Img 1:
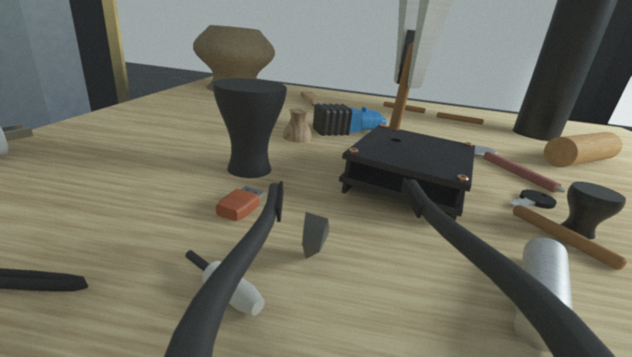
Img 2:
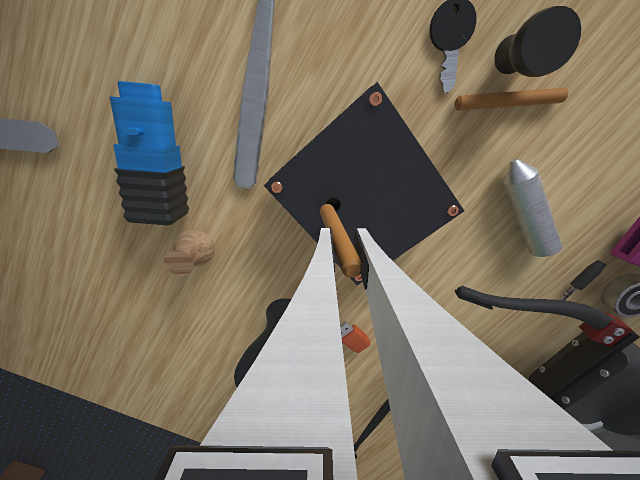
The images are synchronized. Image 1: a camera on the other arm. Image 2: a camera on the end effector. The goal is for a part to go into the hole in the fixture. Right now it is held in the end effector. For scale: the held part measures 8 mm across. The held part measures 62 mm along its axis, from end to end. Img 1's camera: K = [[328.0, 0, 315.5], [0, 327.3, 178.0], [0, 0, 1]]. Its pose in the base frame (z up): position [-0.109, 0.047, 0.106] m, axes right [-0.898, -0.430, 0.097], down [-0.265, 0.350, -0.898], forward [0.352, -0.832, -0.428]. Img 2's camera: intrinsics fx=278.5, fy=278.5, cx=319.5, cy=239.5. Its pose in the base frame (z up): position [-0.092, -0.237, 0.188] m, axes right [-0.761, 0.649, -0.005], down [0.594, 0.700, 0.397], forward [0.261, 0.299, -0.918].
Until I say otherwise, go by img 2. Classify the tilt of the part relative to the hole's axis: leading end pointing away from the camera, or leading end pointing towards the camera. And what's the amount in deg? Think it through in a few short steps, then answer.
Leading end at (326, 210)
50 mm back along its center line: (346, 253)
If it were straight, that would be at (328, 247)
The difference has a component of 8.2 px away from the camera
At about 2.27 px/mm, that's 8.2 / 2.27 = 3.6 mm
Its rear end leans asin(3.6 / 50) = 4° that way, so its leading end points towards the camera
=> towards, 4°
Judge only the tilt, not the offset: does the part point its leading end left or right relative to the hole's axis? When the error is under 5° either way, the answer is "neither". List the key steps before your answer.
Leading end at (326, 210)
50 mm back along its center line: (346, 253)
If it were straight, that would be at (328, 247)
The difference has a component of 16.6 px right
At about 2.52 px/mm, that's 16.6 / 2.52 = 6.6 mm
Its rear end leans asin(6.6 / 50) = 8° that way, so its leading end points left
=> left
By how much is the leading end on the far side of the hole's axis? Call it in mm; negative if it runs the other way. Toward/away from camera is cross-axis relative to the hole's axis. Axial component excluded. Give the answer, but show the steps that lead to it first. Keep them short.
Img 2: leading end at (326, 210), hole at (333, 205)
Img 1: leading end at (393, 129), hole at (395, 140)
Let g be the gap along the axis, d the offset away from img 2's camera, and s the offset to the right in img 2
s ≈ -4.0 mm
In img 2 it looks 2.1 mm out along the axis: 0.28 g + 0.96 d + 0.04 s = 2.1
In img 1 it looks 7.6 mm out along the axis: 0.96 g - 0.21 d - 0.2 s = 7.6
Solving: g = 7.1 mm, d = 0.3 mm
=> 0.3
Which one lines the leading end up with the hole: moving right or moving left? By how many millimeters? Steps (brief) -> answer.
Leading end at (326, 210), hole at (333, 205)
Gap along the axis ≈ 7.1 mm
Pushed straight in, it lands at (326, 206)
Its miss has a component of 6.9 px left
Scale that way ≈ 1.72 px/mm
Offset = 6.9 / 1.72 = 4.0 mm
=> right, 4.0 mm
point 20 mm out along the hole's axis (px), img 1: (400, 114)
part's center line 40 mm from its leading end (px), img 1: (406, 77)
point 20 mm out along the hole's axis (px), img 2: (334, 216)
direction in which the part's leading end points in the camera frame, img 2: [-0.13, -0.45, 0.89]
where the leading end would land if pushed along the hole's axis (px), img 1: (391, 138)
